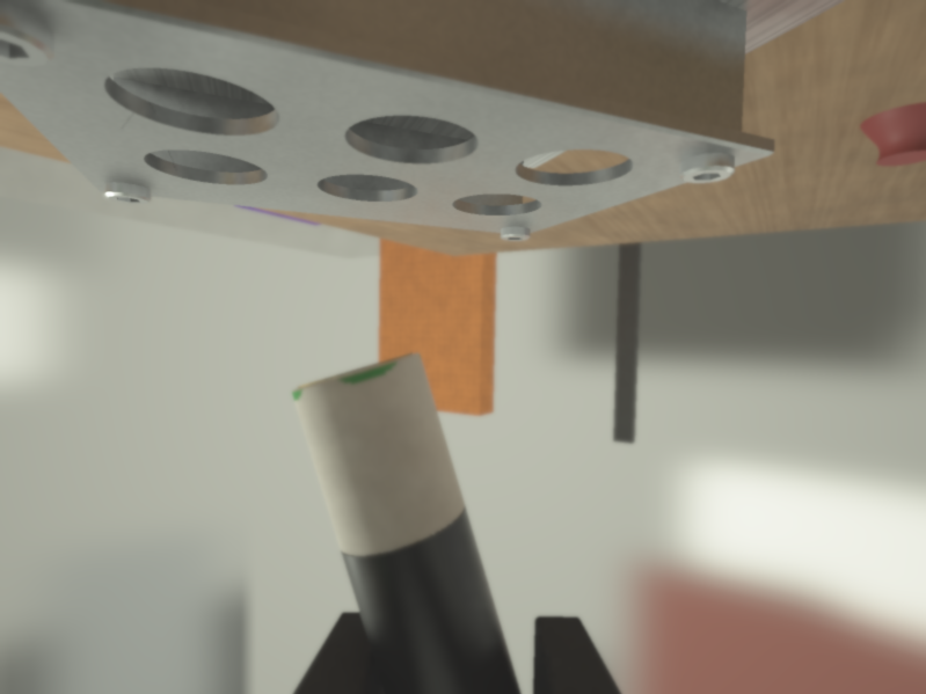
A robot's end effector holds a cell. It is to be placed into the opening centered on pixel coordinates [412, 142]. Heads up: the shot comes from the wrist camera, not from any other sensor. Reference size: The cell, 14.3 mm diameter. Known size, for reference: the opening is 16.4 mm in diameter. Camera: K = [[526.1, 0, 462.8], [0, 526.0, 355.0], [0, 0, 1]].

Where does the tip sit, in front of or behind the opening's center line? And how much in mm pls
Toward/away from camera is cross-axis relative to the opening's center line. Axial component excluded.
8 mm in front
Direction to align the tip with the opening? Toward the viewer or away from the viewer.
Away
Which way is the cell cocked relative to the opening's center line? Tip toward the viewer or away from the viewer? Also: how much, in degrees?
3° away
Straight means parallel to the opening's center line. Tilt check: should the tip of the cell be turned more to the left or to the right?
right
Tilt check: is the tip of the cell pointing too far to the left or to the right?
left
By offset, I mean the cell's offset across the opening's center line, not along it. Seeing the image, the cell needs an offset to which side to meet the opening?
The right
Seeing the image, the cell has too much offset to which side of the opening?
The left
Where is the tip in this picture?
(356, 369)
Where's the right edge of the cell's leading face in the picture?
(418, 350)
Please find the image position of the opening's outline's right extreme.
(477, 147)
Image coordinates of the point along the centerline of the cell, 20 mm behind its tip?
(408, 541)
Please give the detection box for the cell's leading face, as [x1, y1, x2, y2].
[290, 350, 418, 388]
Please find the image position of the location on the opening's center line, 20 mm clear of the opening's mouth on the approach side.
(410, 304)
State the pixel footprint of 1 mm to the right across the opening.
8.1
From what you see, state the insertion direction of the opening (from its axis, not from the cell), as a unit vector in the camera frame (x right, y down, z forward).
[0.02, -1.00, -0.04]
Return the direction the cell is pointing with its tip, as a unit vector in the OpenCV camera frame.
[-0.28, -0.96, -0.03]
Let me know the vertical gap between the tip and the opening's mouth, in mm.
28
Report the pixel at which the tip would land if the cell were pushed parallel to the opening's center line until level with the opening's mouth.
(358, 112)
